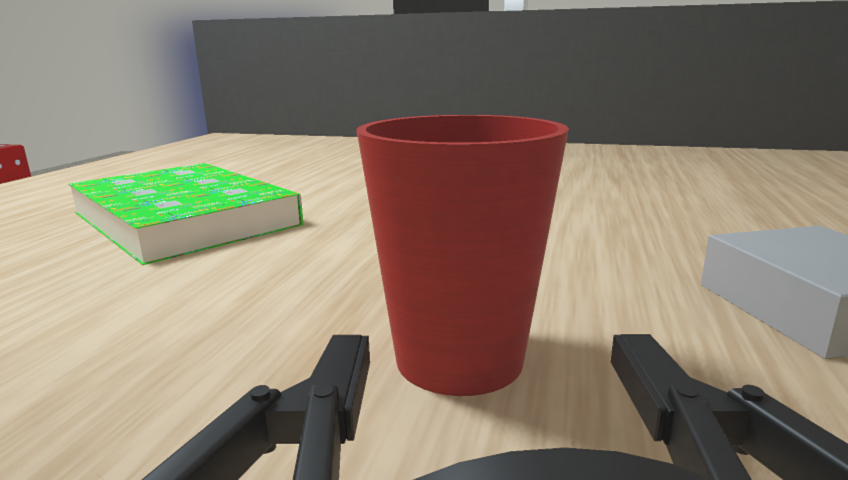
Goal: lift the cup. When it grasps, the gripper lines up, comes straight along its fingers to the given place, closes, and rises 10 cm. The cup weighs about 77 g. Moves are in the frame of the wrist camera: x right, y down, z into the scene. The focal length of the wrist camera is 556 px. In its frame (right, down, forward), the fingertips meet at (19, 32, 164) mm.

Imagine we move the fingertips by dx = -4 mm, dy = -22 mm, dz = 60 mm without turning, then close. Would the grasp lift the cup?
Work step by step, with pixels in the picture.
Open fingertips: (373, 264) and (549, 263)
Their height above the table: 51 mm
Way in: clear.
The fingers overlap it by 23 mm from their tips.
Width at the pads: 64 mm
Once gripped, the pads press on it about 20° from head-on.
Weight: about 77 g
Center of mass: (460, 256)
The pads can hold that.
Answer: Yes.

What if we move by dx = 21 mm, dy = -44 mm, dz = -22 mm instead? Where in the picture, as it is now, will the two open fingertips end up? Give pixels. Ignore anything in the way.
(442, 193) and (721, 191)

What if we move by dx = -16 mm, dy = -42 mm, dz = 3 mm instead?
(318, 208) and (555, 207)

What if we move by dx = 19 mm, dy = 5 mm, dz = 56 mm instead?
(431, 334) and (611, 333)

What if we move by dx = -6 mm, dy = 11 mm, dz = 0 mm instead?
(349, 386) and (591, 386)

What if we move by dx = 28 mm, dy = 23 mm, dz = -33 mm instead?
(473, 474) and (777, 475)

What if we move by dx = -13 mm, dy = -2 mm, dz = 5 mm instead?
(327, 339) and (562, 339)

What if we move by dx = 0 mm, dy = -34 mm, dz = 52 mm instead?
(382, 235) and (566, 233)

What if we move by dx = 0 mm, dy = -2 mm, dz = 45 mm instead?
(381, 318) and (571, 318)
